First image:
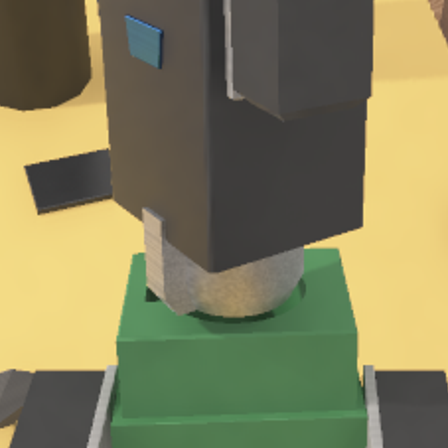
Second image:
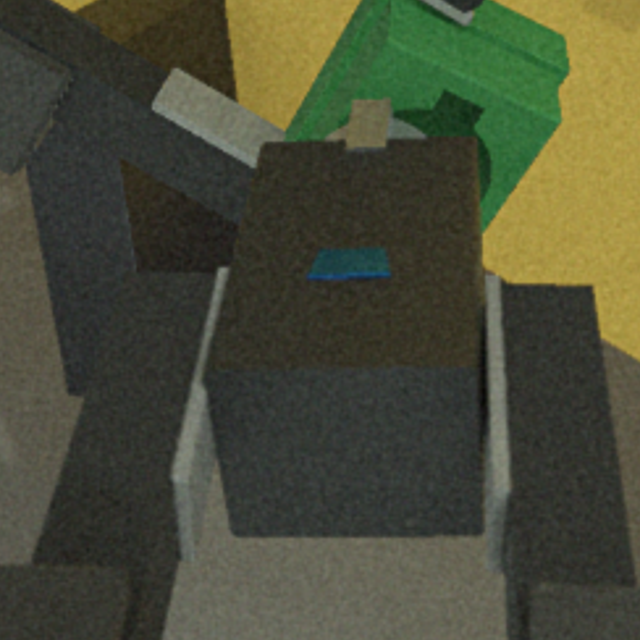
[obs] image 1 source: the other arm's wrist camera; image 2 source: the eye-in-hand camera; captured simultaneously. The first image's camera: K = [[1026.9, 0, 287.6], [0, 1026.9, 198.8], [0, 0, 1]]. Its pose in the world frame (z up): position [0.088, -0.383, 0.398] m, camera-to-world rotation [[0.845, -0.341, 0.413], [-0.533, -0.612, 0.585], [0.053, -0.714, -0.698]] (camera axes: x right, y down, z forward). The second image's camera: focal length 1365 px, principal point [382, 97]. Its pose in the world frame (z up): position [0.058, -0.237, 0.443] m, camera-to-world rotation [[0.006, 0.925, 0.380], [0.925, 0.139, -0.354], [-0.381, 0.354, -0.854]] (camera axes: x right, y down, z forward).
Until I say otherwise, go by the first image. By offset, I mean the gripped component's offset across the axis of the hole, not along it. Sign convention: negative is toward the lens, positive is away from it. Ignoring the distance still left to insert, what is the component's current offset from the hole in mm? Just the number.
-5.8
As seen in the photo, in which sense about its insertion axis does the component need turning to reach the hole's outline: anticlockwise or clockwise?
clockwise
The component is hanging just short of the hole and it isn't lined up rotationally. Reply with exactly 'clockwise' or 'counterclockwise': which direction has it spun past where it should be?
counterclockwise
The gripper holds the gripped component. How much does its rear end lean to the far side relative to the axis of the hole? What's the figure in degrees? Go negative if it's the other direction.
-1
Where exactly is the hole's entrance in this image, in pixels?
[236, 288]
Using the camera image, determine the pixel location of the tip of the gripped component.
[236, 288]
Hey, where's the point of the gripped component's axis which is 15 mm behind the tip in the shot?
[234, 190]
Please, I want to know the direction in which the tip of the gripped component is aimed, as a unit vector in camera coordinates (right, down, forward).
[0.00, 0.91, 0.41]
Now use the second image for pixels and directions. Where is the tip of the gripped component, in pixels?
[380, 166]
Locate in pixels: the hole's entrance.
[418, 170]
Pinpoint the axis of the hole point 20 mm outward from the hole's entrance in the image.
[415, 258]
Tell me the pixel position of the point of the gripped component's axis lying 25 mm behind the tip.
[367, 280]
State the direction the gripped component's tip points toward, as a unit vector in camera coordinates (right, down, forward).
[0.06, -0.51, 0.86]
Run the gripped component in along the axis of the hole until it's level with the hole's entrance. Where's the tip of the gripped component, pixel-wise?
[381, 153]
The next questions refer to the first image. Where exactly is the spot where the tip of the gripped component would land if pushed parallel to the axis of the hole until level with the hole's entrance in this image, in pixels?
[236, 307]
